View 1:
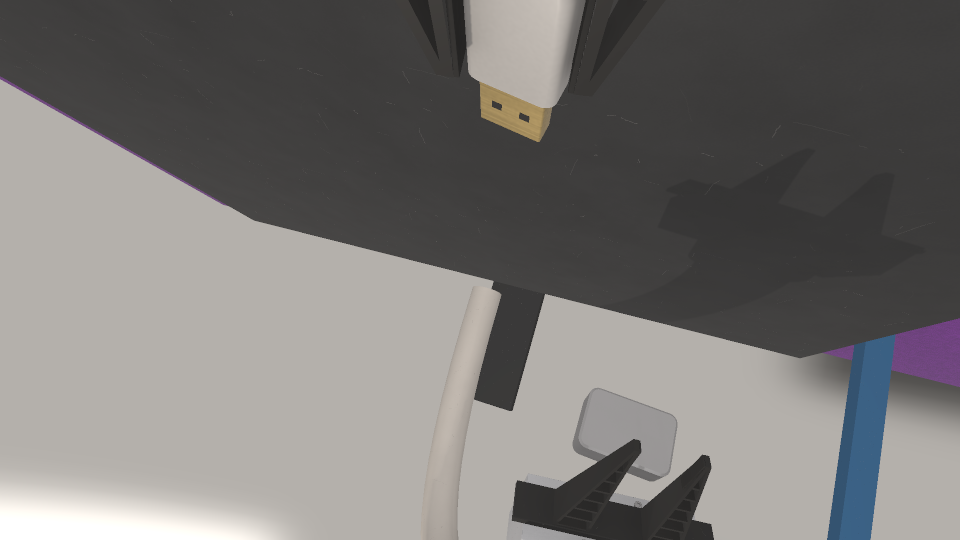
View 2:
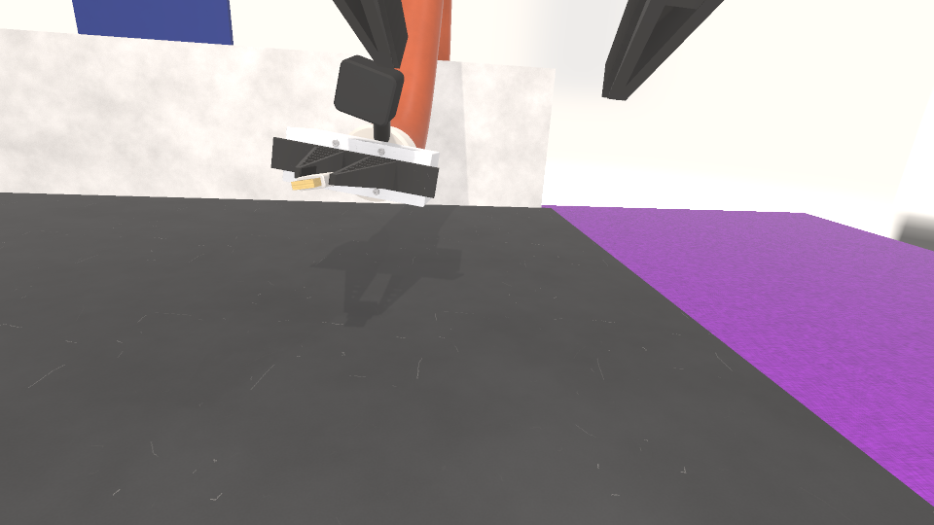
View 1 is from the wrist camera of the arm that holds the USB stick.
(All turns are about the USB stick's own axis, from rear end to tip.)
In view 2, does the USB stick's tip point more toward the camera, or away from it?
Toward
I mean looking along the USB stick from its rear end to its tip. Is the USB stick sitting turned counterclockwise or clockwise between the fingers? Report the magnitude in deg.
17° clockwise
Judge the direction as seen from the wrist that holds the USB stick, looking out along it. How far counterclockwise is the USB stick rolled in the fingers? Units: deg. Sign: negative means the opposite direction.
-17
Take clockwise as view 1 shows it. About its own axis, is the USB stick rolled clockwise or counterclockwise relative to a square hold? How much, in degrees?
17° clockwise
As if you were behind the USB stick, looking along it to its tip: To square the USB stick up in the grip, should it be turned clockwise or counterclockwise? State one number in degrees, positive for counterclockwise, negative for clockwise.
17
